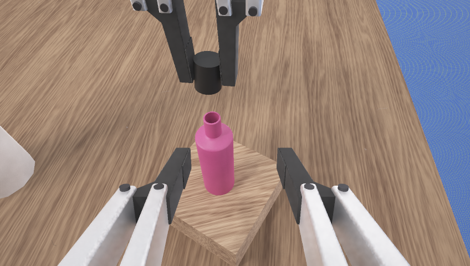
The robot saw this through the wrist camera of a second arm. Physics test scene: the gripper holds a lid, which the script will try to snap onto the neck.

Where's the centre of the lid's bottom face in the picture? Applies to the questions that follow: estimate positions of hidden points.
(208, 86)
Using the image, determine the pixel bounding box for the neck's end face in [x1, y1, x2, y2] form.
[203, 111, 220, 124]
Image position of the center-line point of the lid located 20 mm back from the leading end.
(208, 62)
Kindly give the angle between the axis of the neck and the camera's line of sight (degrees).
42°
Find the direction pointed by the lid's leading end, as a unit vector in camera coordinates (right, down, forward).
[-0.07, 0.66, 0.75]
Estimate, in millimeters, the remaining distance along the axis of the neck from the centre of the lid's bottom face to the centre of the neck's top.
33.8 mm
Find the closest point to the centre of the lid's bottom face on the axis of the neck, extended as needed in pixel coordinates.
(208, 86)
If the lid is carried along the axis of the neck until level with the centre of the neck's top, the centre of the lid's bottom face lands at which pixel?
(211, 118)
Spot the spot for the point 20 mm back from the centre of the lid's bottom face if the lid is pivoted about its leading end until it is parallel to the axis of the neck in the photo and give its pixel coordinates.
(205, 63)
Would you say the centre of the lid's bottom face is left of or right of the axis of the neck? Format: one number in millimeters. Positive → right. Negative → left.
-0.1
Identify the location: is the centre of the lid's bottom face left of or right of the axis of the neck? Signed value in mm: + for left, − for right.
0.1
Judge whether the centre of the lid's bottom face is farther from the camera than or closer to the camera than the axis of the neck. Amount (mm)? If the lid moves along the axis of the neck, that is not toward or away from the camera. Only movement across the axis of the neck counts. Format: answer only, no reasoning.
closer, 0.3 mm
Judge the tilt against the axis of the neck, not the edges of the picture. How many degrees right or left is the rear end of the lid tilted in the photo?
5° right.
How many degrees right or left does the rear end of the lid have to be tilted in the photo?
5° left.
